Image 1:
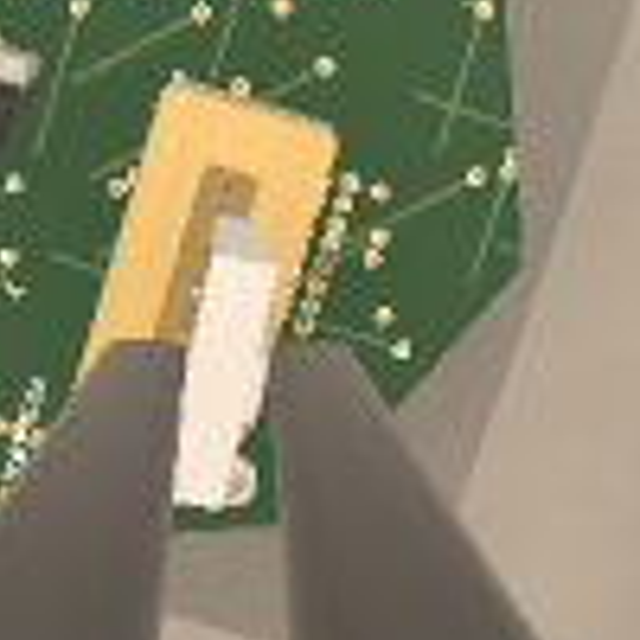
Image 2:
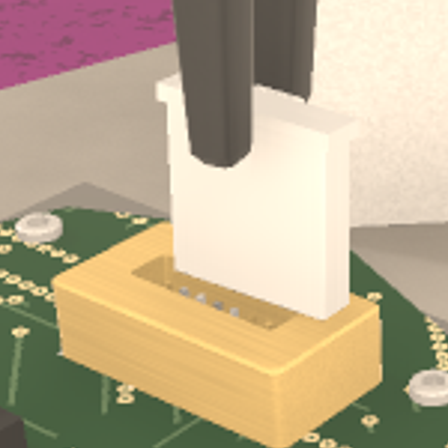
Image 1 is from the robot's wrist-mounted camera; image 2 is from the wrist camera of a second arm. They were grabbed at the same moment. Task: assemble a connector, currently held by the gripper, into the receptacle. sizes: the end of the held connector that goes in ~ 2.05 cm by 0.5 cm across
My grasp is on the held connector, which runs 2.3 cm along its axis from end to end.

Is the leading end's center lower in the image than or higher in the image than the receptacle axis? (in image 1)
lower
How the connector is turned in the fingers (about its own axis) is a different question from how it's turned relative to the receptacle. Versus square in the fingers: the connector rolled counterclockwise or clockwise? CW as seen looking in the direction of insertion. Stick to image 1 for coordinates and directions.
clockwise
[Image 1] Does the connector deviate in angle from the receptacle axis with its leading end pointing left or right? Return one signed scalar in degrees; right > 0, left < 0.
-3
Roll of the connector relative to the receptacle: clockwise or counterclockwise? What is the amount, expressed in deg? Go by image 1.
counterclockwise, 5°
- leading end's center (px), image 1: x=219, y=319
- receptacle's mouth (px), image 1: x=202, y=271
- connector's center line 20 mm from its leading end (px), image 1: x=217, y=376
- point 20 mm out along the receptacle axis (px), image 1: x=186, y=317
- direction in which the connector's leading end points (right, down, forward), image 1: [0.02, -0.25, 0.97]
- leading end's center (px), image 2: x=261, y=288
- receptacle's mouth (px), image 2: x=216, y=291
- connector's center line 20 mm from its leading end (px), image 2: x=257, y=124
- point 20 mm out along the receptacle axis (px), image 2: x=201, y=130
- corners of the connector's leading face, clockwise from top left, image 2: x=172, y=271, x=202, y=255, x=350, y=305, x=323, y=323
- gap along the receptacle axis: 0.4 mm
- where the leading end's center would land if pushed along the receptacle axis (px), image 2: x=261, y=291
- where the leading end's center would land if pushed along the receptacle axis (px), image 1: x=219, y=318
